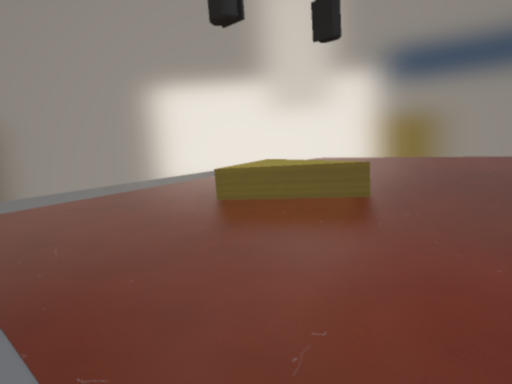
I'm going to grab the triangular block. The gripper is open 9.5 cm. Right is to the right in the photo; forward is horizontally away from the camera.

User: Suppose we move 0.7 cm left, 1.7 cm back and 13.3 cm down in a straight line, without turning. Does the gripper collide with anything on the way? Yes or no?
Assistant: Yes
